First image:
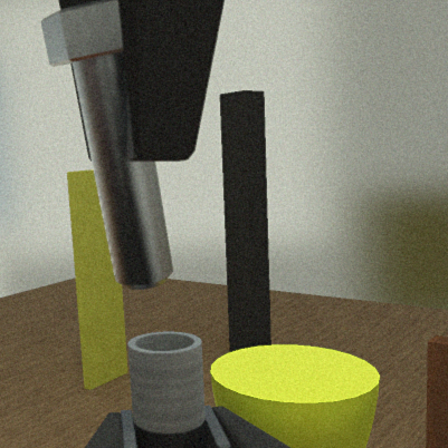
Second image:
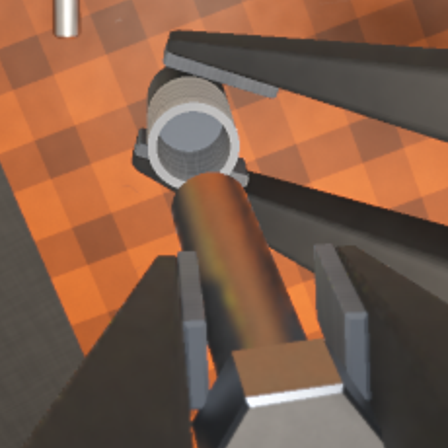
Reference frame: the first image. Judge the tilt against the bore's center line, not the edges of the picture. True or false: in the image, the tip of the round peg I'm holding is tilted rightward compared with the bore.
True
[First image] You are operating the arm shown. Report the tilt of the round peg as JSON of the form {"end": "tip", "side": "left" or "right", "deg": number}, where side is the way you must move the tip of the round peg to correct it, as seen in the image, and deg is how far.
{"end": "tip", "side": "left", "deg": 6}
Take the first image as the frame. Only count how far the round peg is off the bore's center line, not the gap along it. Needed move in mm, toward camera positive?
-3 mm
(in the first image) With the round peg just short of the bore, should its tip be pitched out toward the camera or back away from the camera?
Out toward the camera
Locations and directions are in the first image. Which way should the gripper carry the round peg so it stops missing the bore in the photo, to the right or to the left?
It should carry it to the right.
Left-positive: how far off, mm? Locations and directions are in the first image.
3 mm
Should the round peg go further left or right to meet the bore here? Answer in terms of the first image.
right
